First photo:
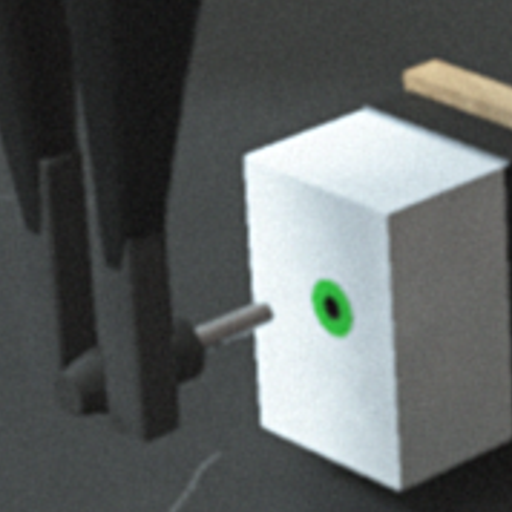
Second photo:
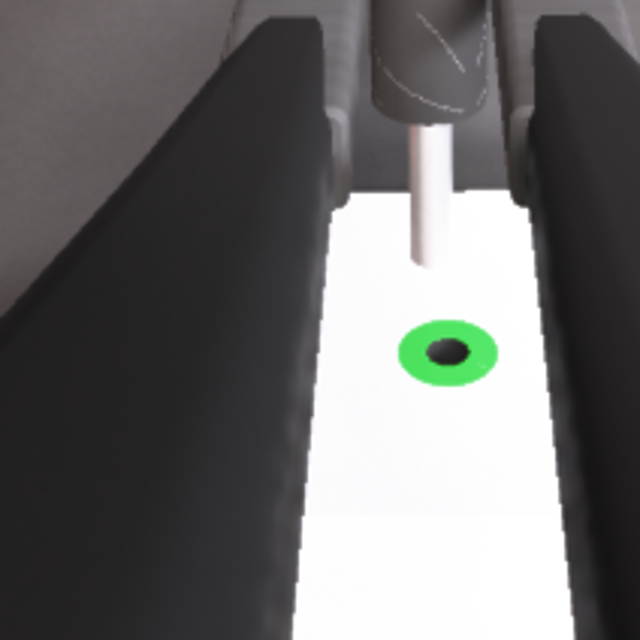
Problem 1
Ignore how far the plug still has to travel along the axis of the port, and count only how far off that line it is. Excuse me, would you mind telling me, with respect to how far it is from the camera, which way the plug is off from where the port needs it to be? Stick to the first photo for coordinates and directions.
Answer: Too near the camera
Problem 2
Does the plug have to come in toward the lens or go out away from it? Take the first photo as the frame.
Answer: out
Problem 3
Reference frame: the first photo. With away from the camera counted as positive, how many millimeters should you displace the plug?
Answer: 4.3 mm
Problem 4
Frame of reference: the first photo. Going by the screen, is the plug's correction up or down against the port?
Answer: The correction is down on the screen.
